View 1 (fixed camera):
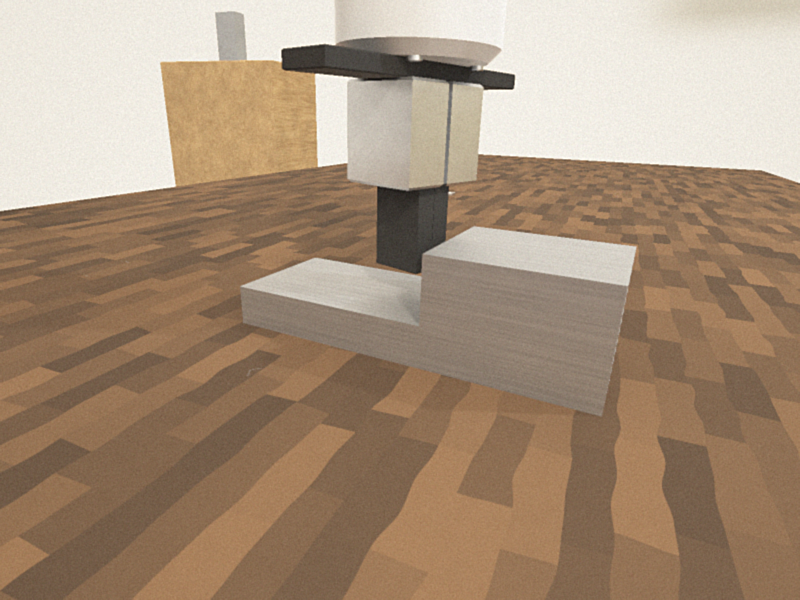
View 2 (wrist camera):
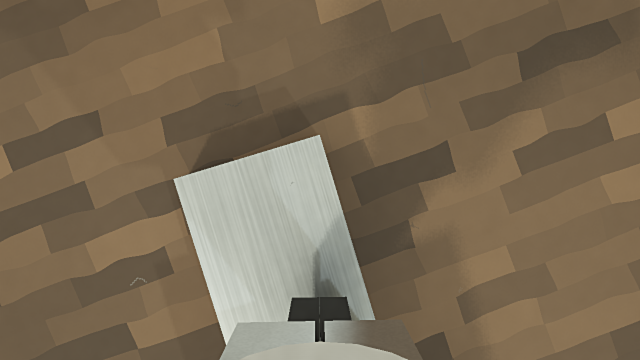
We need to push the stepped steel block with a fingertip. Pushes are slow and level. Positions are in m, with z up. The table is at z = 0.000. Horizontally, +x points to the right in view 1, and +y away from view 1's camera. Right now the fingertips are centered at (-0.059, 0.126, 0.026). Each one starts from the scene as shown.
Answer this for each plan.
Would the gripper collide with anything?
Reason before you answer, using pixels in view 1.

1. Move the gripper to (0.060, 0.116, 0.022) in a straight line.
Path of the gripper's tip: (410, 264) to (713, 291)
Height above the table: 0.026 m to 0.022 m
After 0.009 m, a finger hits the stepped steel block at (467, 230).
Answer: Yes.

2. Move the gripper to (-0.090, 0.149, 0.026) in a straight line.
Path of the gripper's tip: (410, 264) to (337, 248)
Height above the table: 0.026 m to 0.026 m
Nothing is in the way.
Answer: No.
